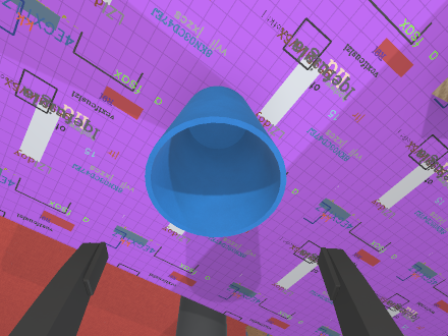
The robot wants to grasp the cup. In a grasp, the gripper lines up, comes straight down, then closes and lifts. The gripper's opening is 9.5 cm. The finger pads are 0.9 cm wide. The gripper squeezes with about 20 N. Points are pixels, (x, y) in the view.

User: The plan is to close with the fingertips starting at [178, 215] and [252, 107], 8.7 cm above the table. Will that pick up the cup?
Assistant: Yes.
